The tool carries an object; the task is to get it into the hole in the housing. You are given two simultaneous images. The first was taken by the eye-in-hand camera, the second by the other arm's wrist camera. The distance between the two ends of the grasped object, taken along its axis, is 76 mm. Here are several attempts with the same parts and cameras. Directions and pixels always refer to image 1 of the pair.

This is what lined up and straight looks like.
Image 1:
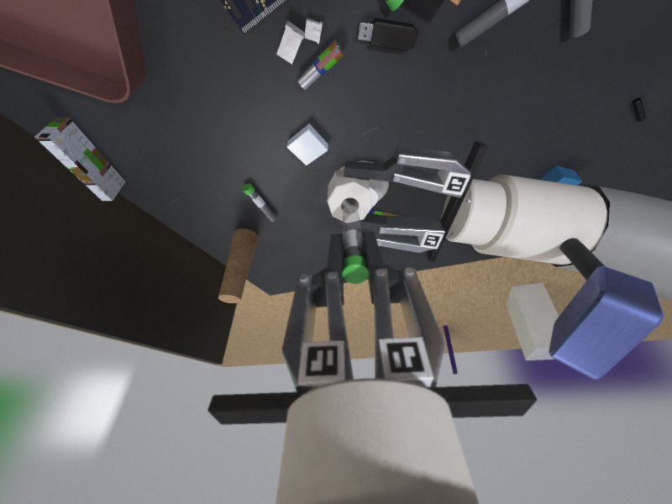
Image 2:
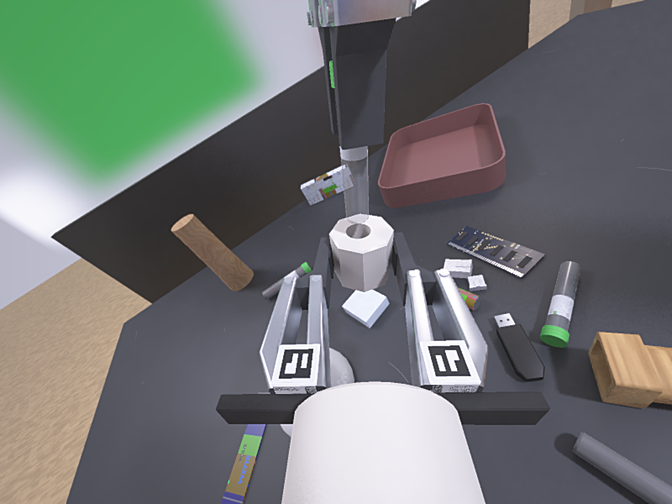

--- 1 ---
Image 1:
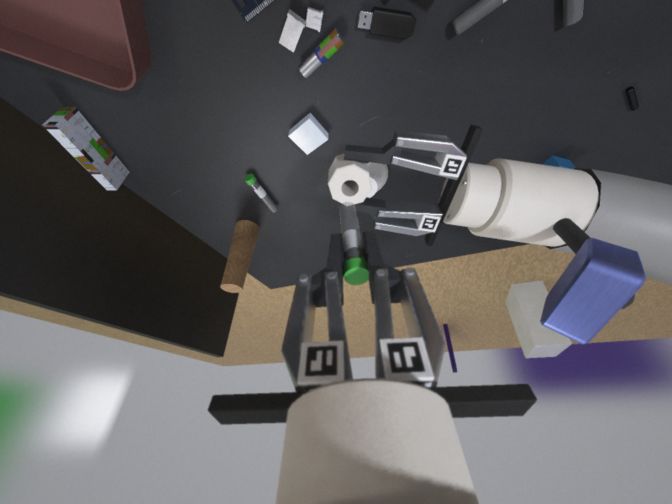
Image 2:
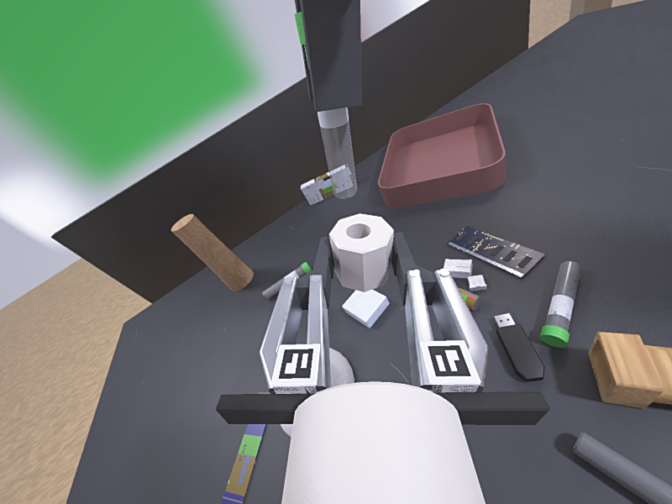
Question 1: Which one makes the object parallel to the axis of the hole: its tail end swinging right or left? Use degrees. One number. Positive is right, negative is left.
-2

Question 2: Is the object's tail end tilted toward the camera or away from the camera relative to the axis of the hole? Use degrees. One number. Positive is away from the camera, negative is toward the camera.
4
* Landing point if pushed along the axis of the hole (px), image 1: (346, 194)

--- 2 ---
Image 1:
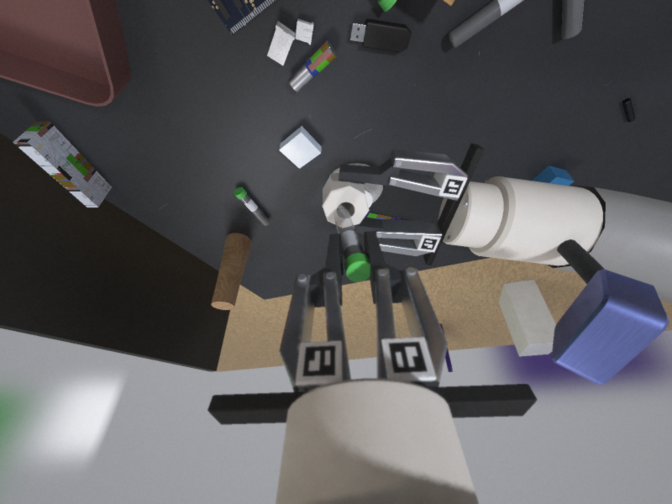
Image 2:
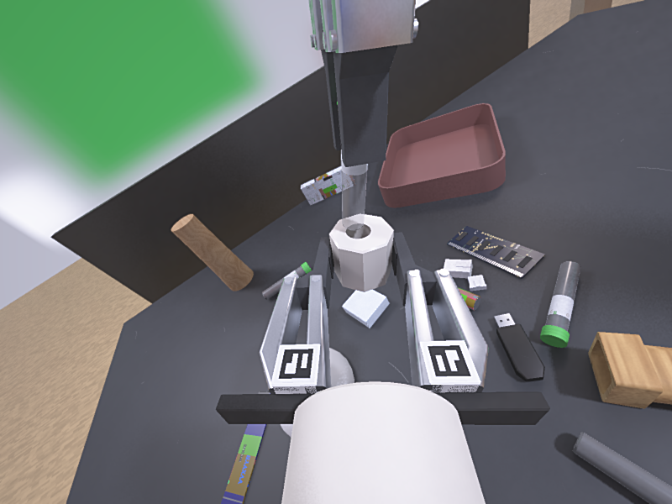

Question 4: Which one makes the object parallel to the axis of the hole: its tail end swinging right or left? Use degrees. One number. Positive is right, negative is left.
-6

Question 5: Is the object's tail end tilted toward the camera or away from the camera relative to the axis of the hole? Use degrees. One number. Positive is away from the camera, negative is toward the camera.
-3
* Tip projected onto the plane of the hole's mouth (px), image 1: (341, 213)

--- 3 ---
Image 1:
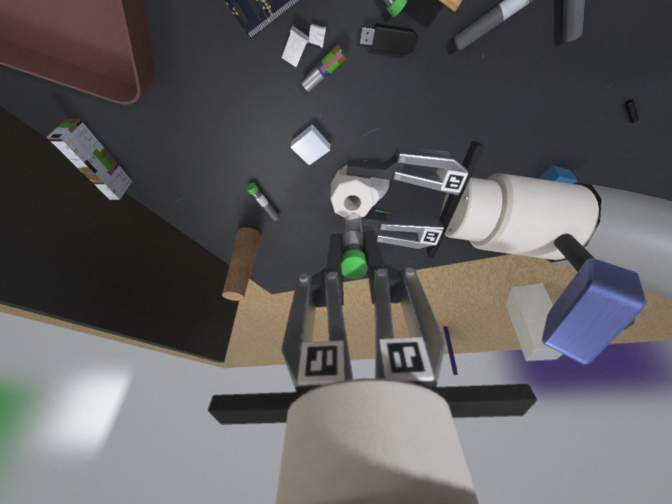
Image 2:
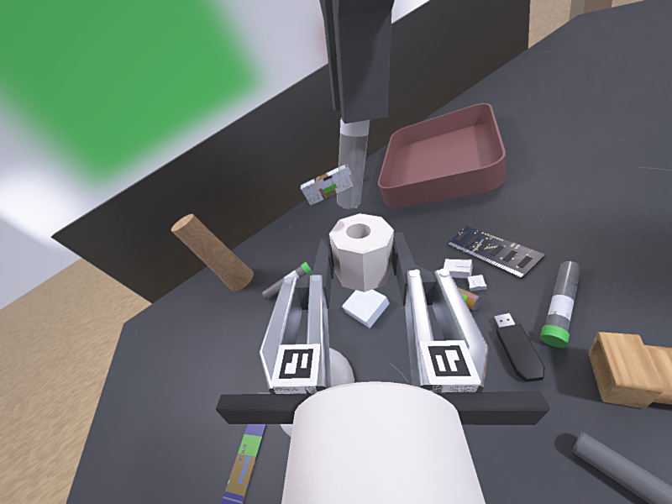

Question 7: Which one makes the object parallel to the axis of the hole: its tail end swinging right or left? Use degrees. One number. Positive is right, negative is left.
2

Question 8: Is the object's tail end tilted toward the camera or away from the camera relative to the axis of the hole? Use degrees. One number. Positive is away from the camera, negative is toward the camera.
-9
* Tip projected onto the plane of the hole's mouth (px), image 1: (352, 207)
